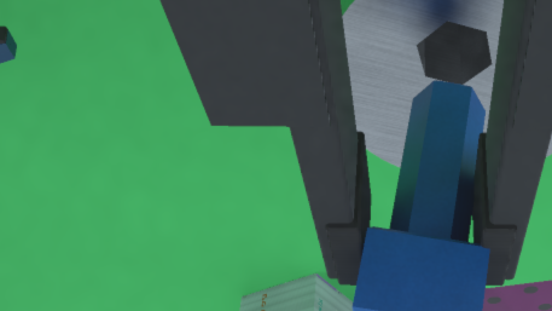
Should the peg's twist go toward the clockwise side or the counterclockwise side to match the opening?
clockwise
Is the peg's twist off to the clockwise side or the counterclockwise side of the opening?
counterclockwise
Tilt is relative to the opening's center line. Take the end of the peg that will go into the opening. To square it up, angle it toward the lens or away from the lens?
Away from the lens
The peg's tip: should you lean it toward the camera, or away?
away
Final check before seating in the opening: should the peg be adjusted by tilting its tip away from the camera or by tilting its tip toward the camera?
It should be adjusted by tilting its tip 7° away from the camera.
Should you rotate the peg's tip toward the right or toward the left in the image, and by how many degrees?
Toward the left, 10°
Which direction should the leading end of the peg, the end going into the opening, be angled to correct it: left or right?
left
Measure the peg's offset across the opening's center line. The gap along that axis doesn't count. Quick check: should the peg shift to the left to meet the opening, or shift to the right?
It should shift to the right.
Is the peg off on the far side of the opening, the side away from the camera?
Yes
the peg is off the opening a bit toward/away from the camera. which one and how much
away, 0.8 mm
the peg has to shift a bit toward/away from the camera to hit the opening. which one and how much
toward, 0.8 mm
